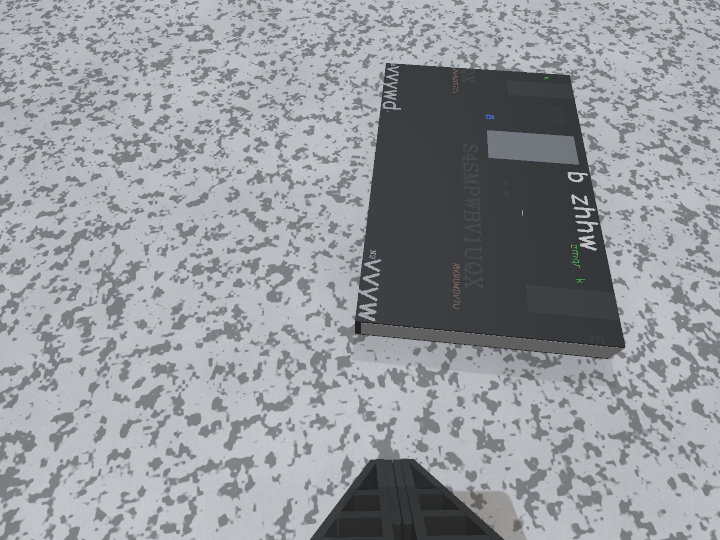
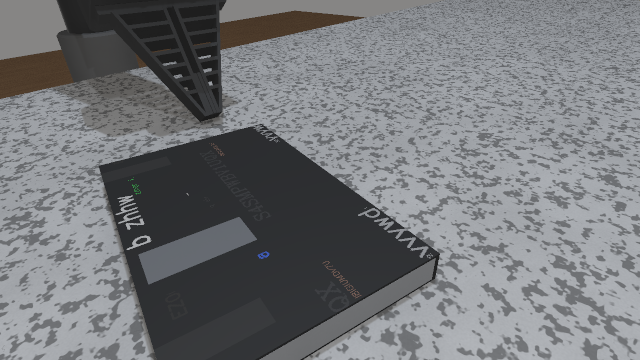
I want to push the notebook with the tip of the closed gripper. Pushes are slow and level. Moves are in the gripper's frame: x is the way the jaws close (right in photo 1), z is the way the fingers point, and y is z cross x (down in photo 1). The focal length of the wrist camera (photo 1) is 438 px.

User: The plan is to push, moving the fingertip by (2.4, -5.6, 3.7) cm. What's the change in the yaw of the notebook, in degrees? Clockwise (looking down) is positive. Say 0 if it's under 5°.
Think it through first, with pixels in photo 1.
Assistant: The push goes from (392, 481) to (446, 287).
In photo 1, it goes mostly up.
The center of mass is at (478, 185).
The push's line passes through the center of mass.
Pushing up, through the center of mass, slides it with almost no turn.
Answer: 0
